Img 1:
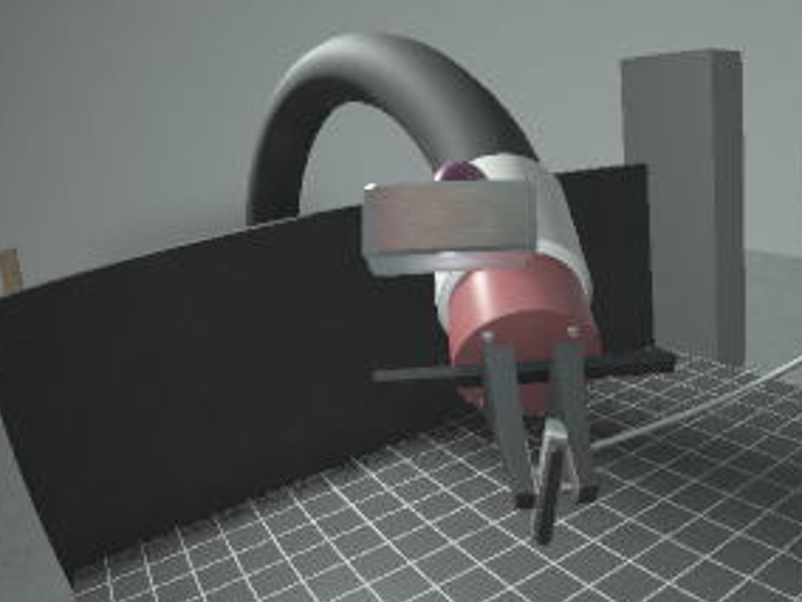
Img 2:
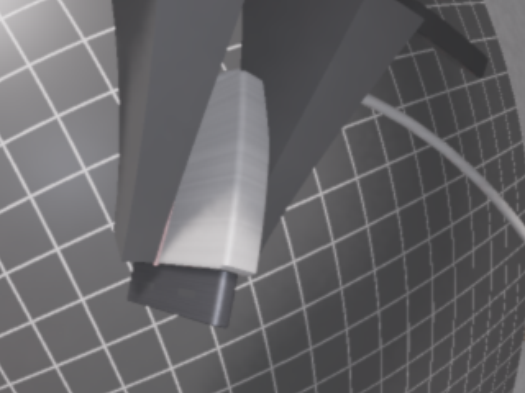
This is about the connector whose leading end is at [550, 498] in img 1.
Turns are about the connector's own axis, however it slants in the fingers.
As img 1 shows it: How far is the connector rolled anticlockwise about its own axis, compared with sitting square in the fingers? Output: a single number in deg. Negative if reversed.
-13
